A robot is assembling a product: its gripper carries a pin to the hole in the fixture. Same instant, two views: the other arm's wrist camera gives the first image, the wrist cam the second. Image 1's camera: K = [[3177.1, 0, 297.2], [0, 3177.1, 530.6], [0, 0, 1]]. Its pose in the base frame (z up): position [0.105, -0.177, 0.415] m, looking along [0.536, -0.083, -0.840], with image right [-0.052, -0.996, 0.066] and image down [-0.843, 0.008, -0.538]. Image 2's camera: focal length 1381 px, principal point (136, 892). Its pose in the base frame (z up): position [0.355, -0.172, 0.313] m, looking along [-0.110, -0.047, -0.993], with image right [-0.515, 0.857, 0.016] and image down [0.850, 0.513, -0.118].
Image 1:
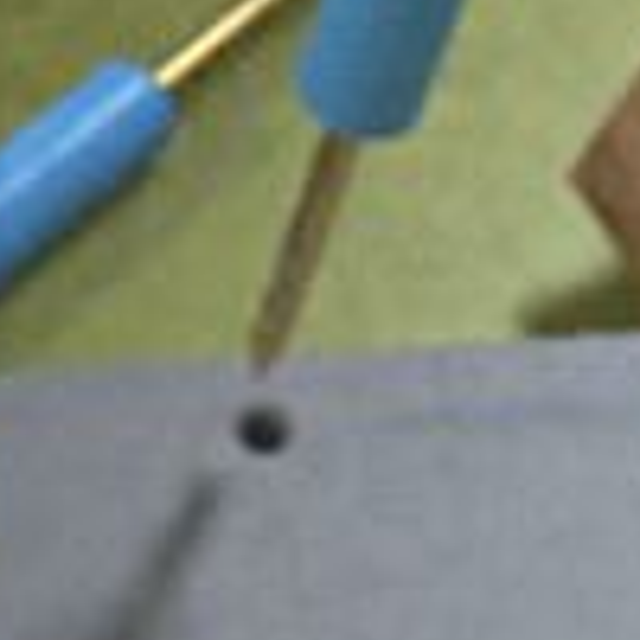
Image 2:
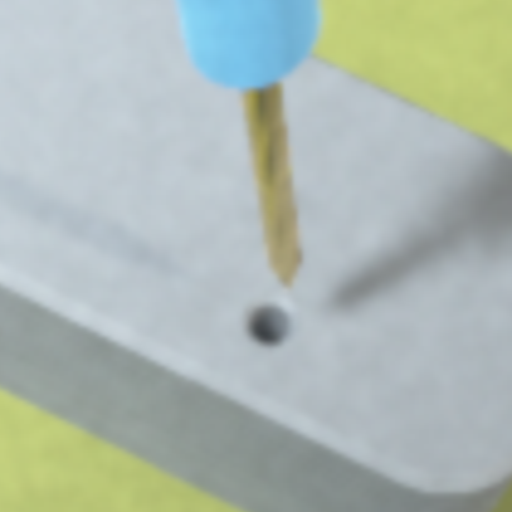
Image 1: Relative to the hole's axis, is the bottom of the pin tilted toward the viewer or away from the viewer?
Toward

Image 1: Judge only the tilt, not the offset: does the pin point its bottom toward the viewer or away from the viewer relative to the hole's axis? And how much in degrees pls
Toward, 6°

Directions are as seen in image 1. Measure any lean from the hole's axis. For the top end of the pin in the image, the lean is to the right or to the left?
right

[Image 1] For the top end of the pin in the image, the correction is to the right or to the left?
left
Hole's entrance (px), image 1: (263, 429)
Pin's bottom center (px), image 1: (255, 379)
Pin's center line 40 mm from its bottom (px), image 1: (366, 73)
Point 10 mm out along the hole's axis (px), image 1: (269, 368)
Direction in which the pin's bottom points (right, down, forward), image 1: [-0.24, 0.60, 0.76]
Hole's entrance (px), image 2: (270, 320)
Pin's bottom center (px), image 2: (288, 287)
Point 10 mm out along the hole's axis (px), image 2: (281, 270)
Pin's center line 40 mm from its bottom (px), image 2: (249, 4)
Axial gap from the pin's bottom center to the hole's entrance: 8 mm
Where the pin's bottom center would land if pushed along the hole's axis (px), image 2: (279, 326)
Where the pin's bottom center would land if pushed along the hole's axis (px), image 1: (250, 428)
